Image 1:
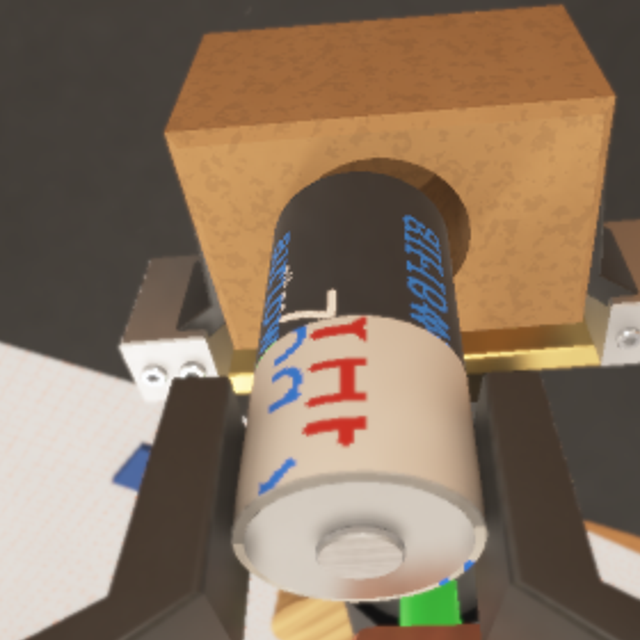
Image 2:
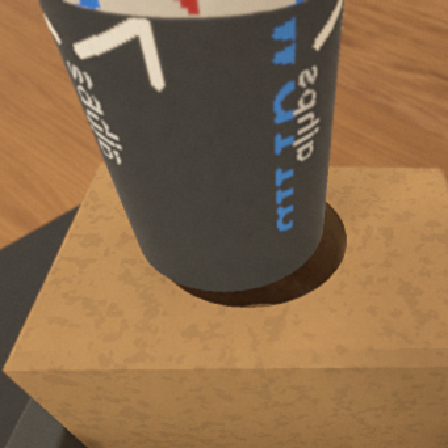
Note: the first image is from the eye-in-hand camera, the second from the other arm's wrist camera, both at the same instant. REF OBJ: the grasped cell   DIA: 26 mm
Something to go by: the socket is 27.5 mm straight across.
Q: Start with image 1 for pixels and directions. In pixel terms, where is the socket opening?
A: (380, 240)

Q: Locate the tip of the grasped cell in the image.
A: (361, 246)

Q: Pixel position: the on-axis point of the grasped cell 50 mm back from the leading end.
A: (360, 547)

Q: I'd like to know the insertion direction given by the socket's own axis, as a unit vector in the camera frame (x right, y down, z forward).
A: [-0.05, -0.71, 0.71]

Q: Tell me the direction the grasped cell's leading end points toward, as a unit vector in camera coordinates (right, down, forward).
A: [-0.05, -0.73, 0.69]

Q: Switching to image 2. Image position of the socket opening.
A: (252, 234)

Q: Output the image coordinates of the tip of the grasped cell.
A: (232, 222)

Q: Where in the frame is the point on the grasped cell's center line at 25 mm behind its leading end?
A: (202, 18)

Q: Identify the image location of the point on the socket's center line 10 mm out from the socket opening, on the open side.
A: (248, 174)

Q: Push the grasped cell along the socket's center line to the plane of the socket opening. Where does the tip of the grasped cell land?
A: (233, 232)

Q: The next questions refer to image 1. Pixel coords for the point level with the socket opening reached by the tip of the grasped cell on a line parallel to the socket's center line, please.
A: (361, 239)

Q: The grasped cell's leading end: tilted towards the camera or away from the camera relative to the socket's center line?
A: towards

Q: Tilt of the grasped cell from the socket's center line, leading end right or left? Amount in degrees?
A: right, 0.3°

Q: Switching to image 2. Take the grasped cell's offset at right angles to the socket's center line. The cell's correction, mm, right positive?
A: 2.8 mm

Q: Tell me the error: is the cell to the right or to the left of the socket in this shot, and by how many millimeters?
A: To the left, 2.8 millimeters
